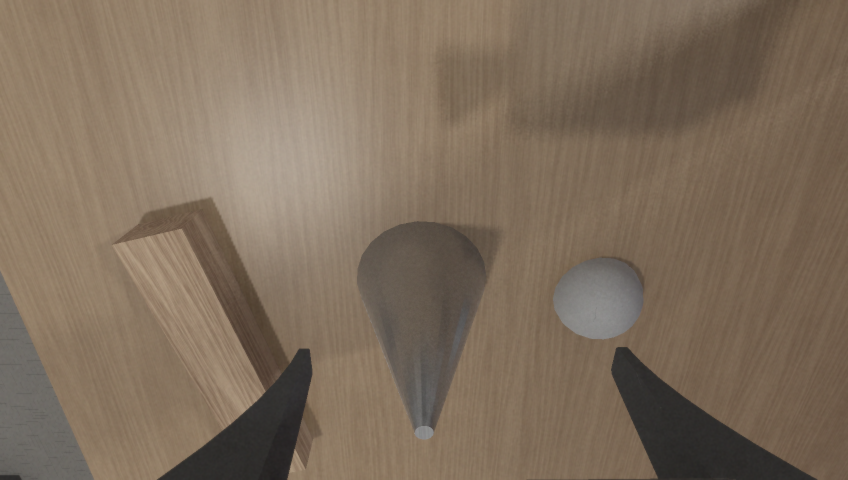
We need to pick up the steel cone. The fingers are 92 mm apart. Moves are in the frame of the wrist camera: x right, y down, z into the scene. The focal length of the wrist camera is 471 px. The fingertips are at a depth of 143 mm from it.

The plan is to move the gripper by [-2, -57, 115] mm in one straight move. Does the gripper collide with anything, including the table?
No

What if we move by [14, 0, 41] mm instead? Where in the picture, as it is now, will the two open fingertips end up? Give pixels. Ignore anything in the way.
[372, 333] and [607, 332]

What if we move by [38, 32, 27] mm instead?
[436, 431] and [689, 429]

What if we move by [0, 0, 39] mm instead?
[335, 334] and [572, 333]

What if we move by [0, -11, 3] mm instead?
[312, 320] and [607, 319]

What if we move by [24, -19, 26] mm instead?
[396, 289] and [651, 289]

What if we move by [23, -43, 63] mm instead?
[398, 223] and [608, 223]

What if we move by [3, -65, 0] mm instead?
[321, 145] and [624, 146]

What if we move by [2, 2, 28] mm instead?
[336, 344] and [589, 343]
